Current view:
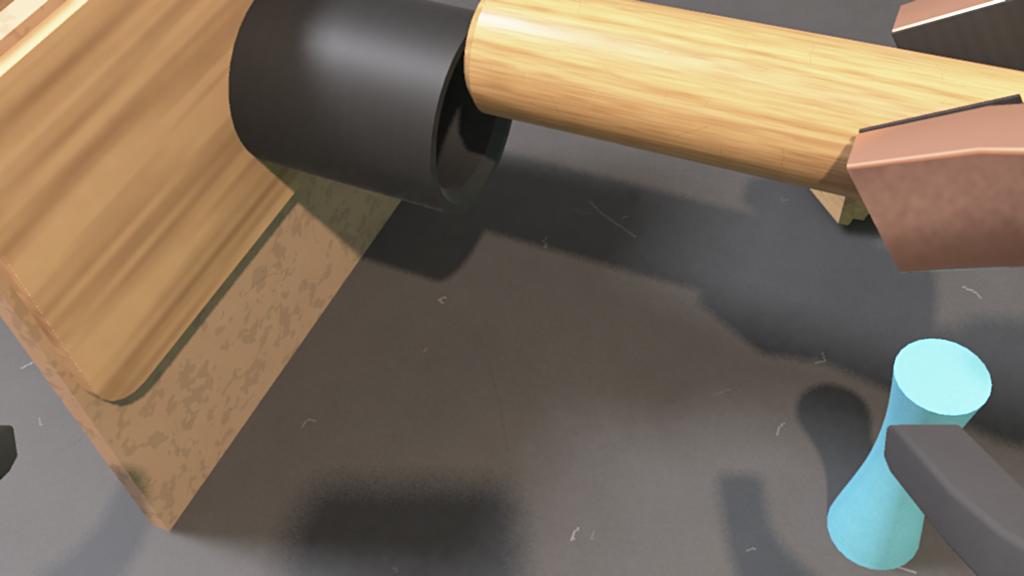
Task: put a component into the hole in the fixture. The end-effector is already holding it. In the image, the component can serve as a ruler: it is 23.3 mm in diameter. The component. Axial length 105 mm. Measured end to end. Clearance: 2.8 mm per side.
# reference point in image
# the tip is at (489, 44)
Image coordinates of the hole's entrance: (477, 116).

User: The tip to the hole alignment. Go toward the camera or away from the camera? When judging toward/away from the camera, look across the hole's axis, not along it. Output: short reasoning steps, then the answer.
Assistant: Tip at (489, 44), hole at (477, 116)
Gap along the axis ≈ 1.8 mm
Pushed straight in, it lands at (479, 42)
Its miss has a component of 13.8 px toward the camera
Scale that way ≈ 2.15 px/mm
Offset = 13.8 / 2.15 = 6.4 mm
Final answer: away

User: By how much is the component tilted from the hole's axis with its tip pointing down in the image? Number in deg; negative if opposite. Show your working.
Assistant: Tip at (489, 44)
50 mm back along its center line: (774, 103)
If it were straight, that would be at (773, 108)
The difference has a component of 4.4 px up in the image
At about 6.47 px/mm, that's 4.4 / 6.47 = 0.7 mm
Its back end leans asin(0.7 / 50) = 1° that way, so its tip points down in the image
Final answer: 1
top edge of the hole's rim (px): (495, 37)
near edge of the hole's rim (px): (445, 112)
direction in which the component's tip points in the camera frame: [-0.91, -0.26, 0.32]
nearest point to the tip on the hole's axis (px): (486, 119)
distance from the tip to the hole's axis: 14.3 mm
